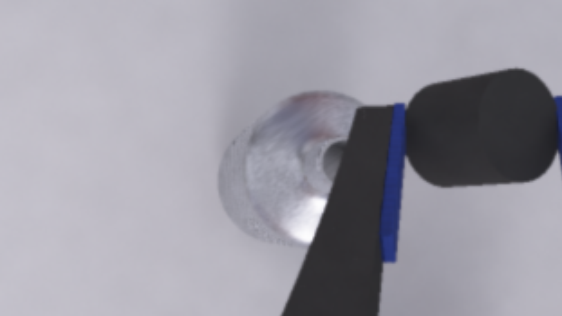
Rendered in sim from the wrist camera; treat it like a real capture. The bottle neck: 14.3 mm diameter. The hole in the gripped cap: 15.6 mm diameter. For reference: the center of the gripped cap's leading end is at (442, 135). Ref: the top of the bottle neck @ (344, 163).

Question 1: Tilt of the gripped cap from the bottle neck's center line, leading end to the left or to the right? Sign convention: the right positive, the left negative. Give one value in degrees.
-22
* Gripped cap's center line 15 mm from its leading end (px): (502, 127)
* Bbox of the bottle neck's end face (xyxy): [317, 135, 371, 190]
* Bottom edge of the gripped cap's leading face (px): (442, 187)
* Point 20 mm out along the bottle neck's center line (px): (362, 157)
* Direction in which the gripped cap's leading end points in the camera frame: [-0.64, 0.19, 0.74]
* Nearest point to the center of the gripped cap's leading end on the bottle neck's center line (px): (441, 134)
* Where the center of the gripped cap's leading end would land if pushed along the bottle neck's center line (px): (345, 163)
